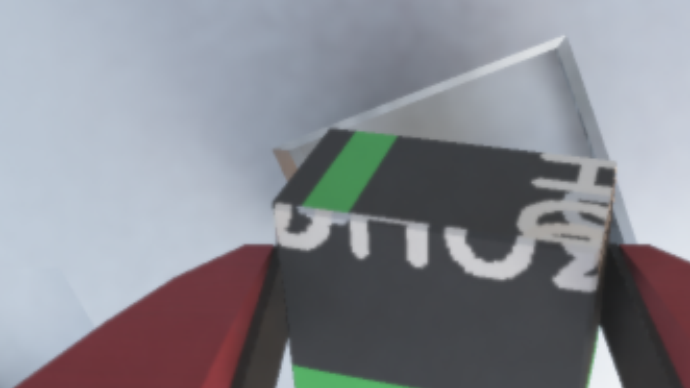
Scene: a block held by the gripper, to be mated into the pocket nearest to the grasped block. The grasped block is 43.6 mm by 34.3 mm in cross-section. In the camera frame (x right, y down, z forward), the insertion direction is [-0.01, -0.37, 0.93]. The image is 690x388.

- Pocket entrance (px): [462, 203]
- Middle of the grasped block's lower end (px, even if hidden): [469, 238]
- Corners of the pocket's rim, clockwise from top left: [287, 154], [558, 50], [627, 249], [376, 339]
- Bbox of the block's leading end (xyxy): [335, 130, 613, 339]
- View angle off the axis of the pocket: 24°
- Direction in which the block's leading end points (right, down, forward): [0.27, -0.48, 0.83]
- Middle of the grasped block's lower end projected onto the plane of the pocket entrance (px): [464, 207]
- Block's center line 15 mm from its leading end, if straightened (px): [476, 284]

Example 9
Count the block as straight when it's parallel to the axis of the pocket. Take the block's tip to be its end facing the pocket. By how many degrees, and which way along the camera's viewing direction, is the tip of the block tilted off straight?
6° toward the camera

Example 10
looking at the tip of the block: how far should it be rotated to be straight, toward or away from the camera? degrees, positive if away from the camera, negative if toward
+6°

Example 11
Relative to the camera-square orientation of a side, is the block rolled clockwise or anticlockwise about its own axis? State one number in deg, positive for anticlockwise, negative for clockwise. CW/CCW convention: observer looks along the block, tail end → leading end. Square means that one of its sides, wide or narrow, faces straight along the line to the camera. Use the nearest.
+18

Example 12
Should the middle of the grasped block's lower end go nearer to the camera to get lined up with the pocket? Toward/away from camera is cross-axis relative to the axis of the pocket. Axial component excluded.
Yes

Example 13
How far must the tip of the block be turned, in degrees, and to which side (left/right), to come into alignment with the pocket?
18 degrees, left

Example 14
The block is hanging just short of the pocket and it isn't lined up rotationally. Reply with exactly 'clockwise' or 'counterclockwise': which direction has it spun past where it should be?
clockwise

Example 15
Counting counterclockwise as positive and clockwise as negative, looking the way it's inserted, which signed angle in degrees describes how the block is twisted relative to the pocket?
-22°
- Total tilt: 19°
